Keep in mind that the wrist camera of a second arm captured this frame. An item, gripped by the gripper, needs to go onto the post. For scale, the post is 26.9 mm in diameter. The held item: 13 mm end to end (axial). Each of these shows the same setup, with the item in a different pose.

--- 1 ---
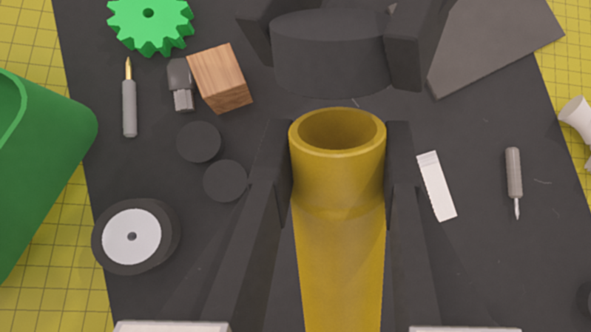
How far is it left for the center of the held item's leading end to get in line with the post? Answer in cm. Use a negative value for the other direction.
0.00

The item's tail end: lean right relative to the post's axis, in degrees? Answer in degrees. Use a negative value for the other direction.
0

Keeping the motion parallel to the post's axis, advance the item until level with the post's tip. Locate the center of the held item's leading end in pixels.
(337, 128)

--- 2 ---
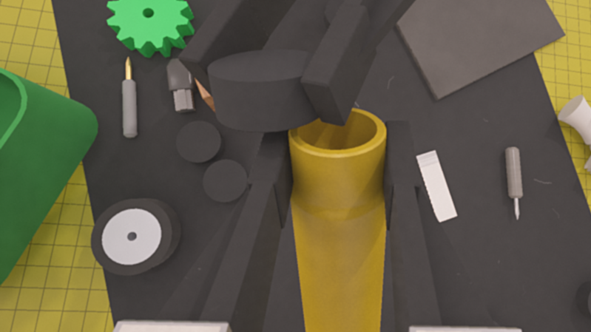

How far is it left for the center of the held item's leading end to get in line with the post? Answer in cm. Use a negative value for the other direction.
-1.73

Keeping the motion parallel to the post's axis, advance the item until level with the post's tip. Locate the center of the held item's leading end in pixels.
(274, 120)

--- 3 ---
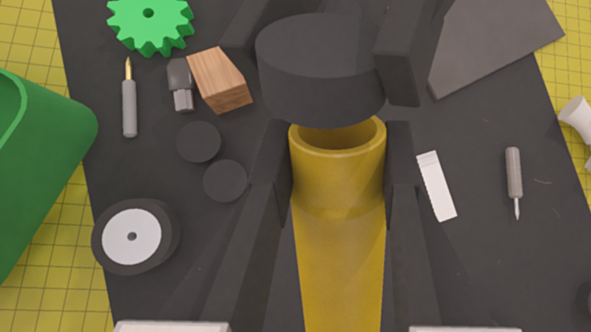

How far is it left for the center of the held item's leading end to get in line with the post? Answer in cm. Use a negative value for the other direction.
-0.28

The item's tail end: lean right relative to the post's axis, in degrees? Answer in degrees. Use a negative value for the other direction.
2

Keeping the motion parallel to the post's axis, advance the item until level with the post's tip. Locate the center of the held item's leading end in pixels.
(327, 137)

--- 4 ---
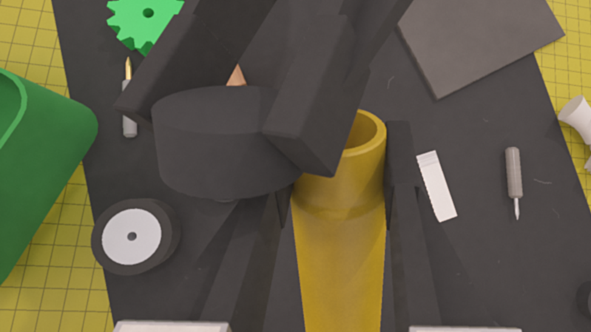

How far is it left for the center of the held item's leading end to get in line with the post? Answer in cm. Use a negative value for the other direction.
-2.48

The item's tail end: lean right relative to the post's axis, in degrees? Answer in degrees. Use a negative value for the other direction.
6

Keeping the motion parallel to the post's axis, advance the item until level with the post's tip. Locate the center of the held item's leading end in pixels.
(240, 177)

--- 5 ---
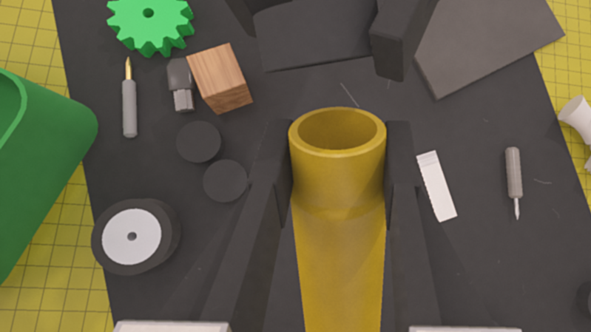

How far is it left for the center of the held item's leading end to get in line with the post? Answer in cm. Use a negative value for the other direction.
-0.27

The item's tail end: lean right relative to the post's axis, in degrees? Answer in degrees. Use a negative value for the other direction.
-8

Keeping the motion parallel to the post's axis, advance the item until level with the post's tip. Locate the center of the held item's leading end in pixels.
(327, 127)
